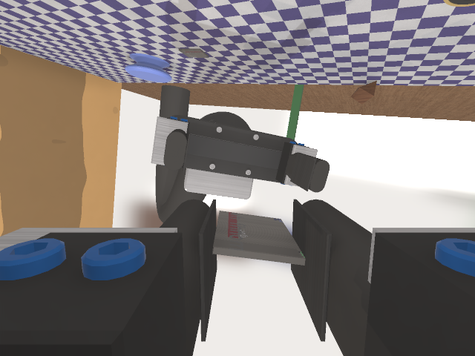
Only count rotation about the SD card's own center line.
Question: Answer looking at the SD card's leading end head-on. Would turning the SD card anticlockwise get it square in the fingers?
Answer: No
